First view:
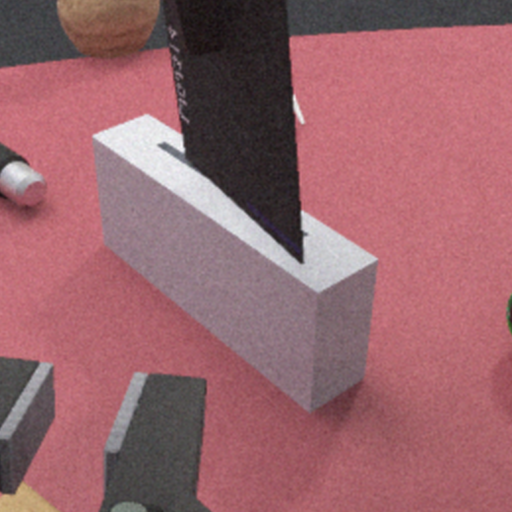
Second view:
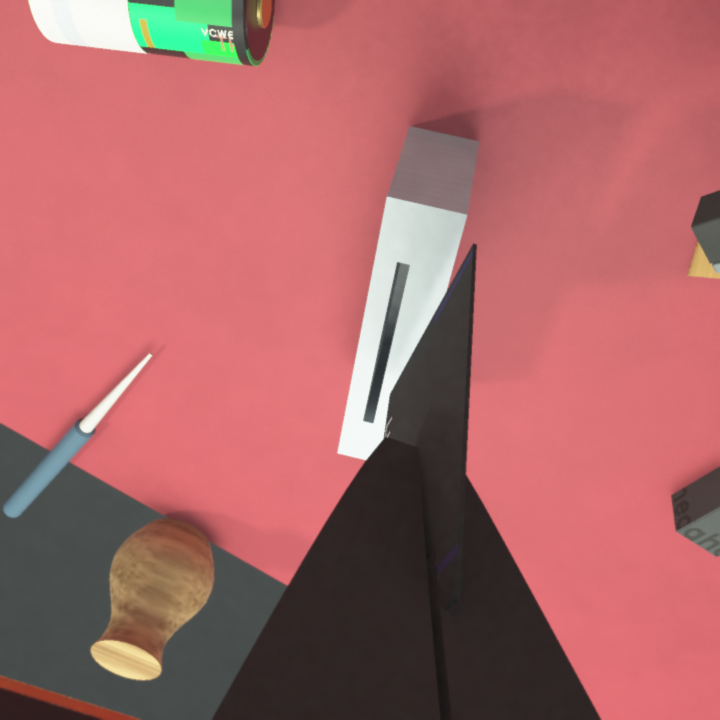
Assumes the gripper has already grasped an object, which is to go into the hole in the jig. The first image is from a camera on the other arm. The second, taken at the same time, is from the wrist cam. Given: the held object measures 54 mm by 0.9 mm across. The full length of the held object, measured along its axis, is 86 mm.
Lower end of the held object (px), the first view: [239, 206]
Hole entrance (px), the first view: [226, 186]
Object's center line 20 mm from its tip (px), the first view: [230, 129]
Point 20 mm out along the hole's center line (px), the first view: [225, 114]
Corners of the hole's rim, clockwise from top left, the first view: [155, 145], [165, 141], [309, 234], [299, 239]
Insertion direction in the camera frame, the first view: [0.01, 0.76, 0.65]
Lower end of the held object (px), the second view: [429, 325]
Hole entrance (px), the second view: [384, 350]
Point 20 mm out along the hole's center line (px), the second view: [371, 402]
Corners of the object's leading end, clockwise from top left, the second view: [470, 247], [474, 248], [394, 391], [391, 390]
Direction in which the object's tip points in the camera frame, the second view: [0.13, -0.71, 0.70]
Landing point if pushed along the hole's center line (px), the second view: [432, 310]
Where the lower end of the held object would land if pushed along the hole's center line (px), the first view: [239, 229]

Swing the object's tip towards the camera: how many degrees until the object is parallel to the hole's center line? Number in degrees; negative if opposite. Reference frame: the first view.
0

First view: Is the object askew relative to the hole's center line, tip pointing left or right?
Right

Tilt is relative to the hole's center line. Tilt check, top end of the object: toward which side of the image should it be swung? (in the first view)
Right

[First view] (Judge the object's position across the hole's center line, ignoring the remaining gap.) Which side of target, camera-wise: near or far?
Near.

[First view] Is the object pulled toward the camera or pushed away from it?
pulled

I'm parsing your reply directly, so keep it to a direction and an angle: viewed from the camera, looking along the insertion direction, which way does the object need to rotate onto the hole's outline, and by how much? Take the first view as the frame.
counterclockwise 11°

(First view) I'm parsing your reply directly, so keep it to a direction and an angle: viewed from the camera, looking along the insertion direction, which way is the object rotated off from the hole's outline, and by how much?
clockwise 11°

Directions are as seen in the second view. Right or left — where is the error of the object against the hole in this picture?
Right

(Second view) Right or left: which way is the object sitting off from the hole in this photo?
right
